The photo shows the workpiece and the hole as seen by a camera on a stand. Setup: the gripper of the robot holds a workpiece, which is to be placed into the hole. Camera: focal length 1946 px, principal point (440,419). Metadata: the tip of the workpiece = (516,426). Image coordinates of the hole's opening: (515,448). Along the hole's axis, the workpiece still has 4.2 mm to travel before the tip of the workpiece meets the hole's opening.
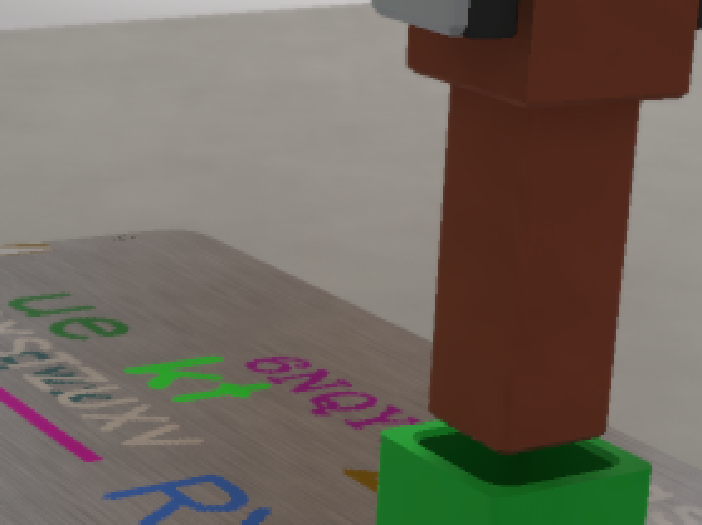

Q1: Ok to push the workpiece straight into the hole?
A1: Yes. It's lined up and straight, so guide it straight in.
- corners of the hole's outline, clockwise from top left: (409,434), (530,414), (623,462), (499,486)
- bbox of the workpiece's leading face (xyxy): [431, 399, 602, 455]
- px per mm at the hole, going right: 6.2
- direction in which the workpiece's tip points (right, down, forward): [-0.07, 0.94, 0.34]
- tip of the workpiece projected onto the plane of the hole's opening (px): (514,450)
